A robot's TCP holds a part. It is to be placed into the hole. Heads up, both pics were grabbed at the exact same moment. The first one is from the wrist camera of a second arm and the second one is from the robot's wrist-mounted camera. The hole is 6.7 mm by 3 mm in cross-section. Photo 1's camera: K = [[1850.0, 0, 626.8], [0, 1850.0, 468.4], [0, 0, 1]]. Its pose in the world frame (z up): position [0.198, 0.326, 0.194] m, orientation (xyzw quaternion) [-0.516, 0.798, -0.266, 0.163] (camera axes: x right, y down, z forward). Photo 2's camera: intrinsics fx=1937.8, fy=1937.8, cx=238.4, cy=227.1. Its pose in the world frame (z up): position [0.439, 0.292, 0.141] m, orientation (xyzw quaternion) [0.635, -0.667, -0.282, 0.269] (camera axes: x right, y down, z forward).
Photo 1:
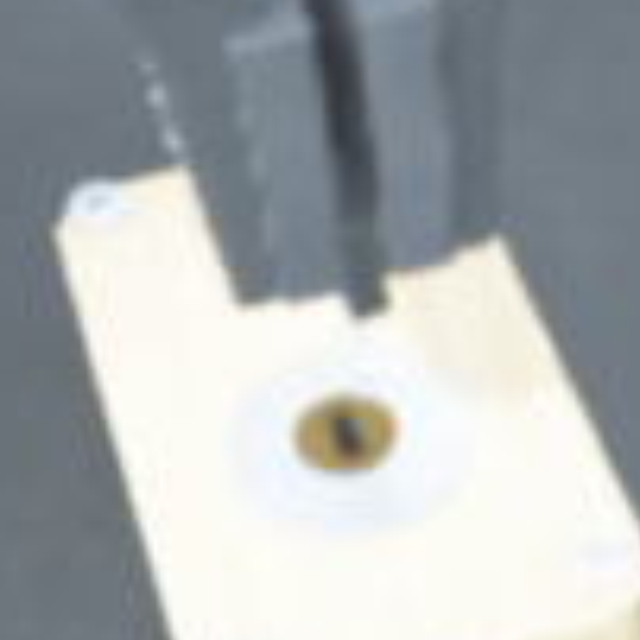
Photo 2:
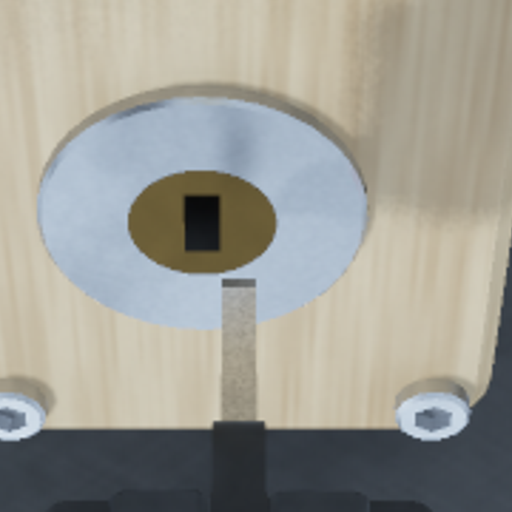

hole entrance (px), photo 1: x=345, y=433
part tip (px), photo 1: x=366, y=388
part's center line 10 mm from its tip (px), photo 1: x=356, y=328
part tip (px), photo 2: x=238, y=286
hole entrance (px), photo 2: x=202, y=223
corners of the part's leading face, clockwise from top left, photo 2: x=222, y=278, x=255, y=278, x=255, y=294, x=222, y=294
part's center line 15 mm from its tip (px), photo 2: x=238, y=434
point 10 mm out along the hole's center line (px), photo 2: x=200, y=314
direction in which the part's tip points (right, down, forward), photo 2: [0.00, -0.72, 0.70]
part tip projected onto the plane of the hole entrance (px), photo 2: x=238, y=224
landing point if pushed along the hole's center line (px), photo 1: x=372, y=427
